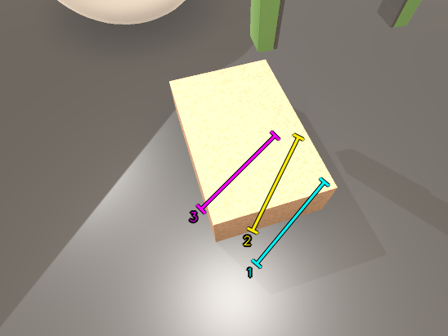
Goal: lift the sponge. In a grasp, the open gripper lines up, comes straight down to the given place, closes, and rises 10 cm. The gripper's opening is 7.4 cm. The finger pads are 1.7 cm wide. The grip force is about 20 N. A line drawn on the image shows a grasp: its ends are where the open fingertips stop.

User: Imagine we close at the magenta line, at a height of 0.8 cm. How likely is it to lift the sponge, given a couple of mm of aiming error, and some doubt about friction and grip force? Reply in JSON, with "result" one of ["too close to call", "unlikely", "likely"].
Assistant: {"result": "unlikely"}
